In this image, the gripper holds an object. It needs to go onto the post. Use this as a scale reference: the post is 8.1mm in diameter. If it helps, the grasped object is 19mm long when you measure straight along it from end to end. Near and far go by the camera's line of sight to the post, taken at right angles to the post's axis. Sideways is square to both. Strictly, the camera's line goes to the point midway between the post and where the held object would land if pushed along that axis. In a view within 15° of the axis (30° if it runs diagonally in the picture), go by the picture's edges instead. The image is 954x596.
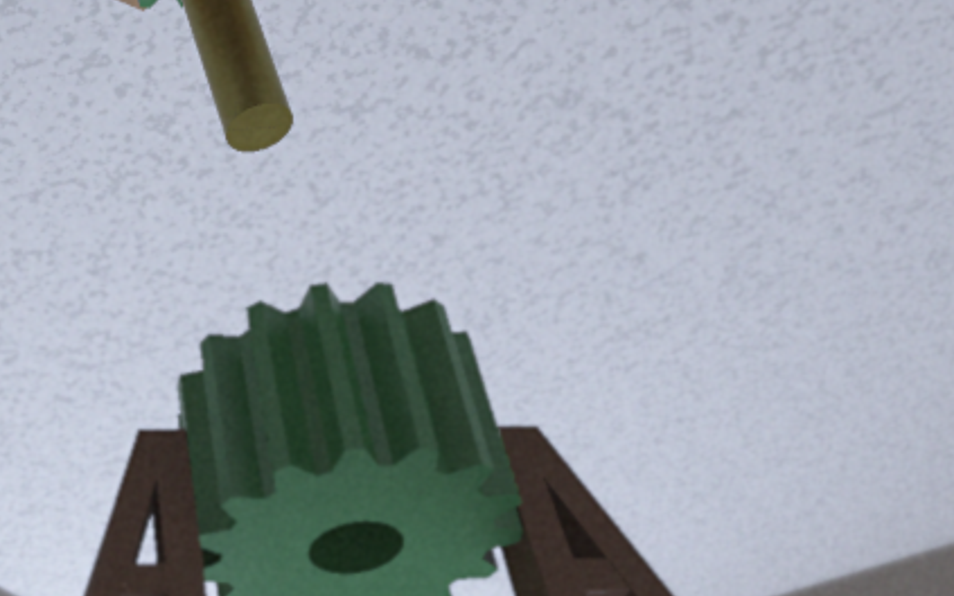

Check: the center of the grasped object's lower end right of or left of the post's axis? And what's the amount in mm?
Left, 2.3 mm
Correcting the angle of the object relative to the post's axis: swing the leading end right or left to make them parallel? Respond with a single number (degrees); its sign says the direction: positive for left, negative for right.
5
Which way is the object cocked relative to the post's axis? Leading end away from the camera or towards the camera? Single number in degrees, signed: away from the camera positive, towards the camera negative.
13
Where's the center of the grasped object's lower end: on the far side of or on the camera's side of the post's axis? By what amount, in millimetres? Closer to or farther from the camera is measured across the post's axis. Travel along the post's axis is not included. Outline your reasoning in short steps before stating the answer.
Leading end at (322, 388), post at (259, 128)
Gap along the axis ≈ 38.8 mm
Pushed straight on, it lands at (227, 97)
Its miss has a component of 40.8 px towards the camera
Scale that way ≈ 5.64 px/mm
Offset = 40.8 / 5.64 = 7.2 mm
=> Camera's side, 7.2 mm
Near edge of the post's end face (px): (252, 107)
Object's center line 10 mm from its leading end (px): (338, 467)
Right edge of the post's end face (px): (292, 115)
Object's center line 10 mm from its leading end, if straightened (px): (351, 476)
